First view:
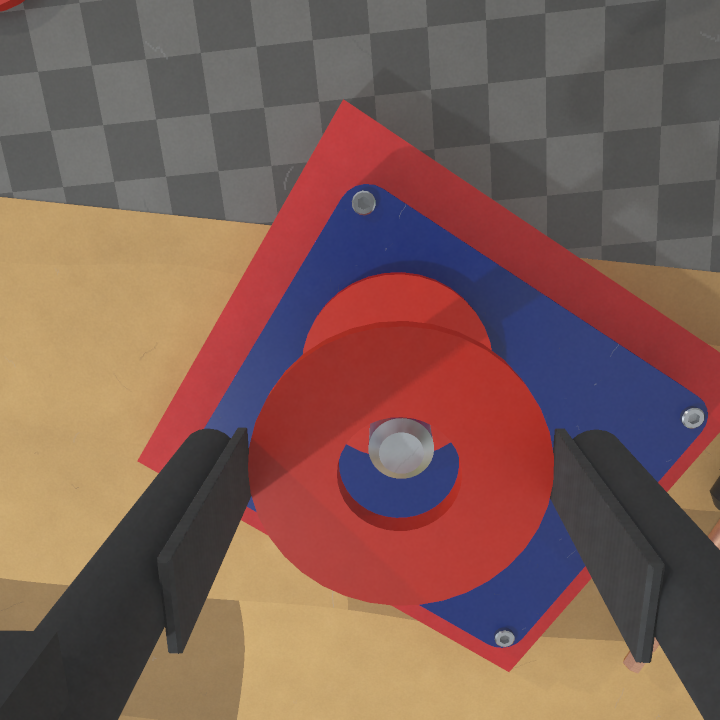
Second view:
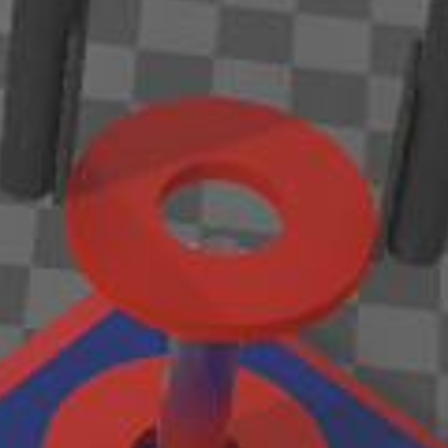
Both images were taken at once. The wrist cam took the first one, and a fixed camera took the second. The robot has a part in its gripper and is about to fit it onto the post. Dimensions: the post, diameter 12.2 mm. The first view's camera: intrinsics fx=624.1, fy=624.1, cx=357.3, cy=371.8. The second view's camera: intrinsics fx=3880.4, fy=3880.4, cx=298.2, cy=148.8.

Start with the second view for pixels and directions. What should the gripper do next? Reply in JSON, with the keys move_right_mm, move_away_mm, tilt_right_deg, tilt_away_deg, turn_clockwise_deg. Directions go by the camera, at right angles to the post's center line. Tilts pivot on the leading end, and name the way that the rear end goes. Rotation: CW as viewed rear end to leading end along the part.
{"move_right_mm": 0.6, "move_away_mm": -0.6, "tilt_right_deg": 0, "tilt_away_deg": 0, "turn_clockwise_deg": 0}
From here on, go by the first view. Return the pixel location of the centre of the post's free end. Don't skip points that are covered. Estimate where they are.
(401, 453)
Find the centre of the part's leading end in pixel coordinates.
(398, 464)
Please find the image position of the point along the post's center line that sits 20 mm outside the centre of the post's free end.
(404, 506)
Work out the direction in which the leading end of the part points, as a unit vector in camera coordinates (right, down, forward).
[0.04, -0.28, 0.96]
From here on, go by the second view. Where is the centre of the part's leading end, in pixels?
(218, 226)
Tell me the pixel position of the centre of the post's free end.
(218, 255)
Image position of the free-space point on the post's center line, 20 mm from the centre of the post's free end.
(230, 170)
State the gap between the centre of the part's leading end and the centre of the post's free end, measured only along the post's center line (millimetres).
6.1 mm
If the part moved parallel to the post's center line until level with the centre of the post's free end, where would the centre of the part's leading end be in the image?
(215, 251)
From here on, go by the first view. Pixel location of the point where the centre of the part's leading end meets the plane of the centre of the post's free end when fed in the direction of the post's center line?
(398, 450)
